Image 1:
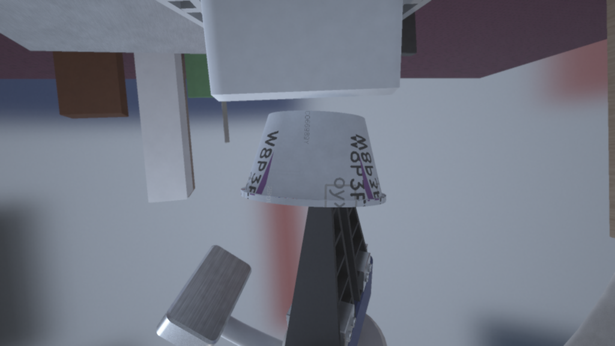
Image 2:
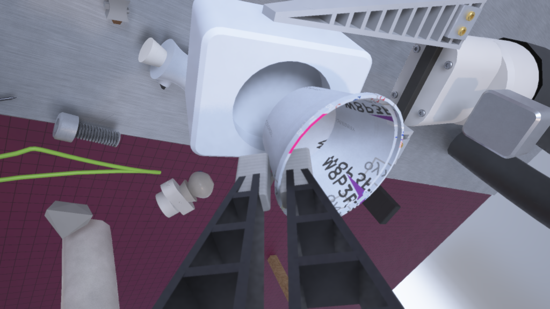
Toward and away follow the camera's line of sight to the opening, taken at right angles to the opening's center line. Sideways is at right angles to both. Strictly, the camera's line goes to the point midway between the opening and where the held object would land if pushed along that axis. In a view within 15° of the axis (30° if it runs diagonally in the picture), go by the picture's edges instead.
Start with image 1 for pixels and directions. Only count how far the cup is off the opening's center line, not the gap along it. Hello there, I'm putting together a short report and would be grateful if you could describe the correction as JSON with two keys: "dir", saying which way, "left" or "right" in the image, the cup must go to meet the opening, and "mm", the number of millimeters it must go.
{"dir": "left", "mm": 2.7}
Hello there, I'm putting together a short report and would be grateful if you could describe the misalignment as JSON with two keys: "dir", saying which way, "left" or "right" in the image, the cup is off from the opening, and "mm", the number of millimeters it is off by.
{"dir": "right", "mm": 2.7}
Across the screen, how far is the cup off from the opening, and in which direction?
2.7 mm to the right
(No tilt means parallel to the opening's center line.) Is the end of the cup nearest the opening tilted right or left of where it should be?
right
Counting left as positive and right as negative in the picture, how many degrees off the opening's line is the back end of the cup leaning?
4.4°
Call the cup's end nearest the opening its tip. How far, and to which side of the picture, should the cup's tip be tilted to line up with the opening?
4.4° to the left
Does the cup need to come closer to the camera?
No.
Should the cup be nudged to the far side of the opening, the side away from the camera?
Yes
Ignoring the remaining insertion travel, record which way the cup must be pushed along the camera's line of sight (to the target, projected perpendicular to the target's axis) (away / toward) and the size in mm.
Away, 6.0 mm
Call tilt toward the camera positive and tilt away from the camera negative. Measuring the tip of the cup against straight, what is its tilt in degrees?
-12.3°
